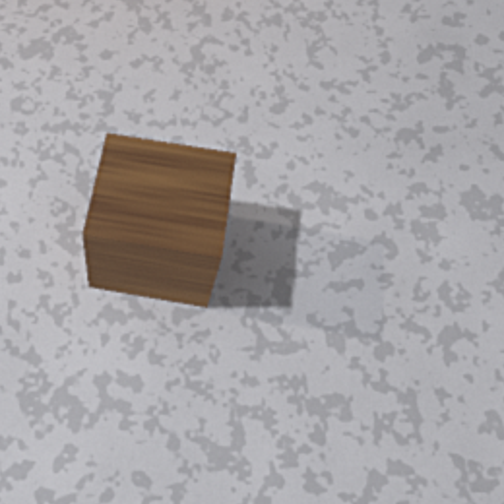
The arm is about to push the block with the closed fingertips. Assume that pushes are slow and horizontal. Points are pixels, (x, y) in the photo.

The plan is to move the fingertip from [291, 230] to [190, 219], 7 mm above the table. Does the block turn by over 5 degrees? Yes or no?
Yes
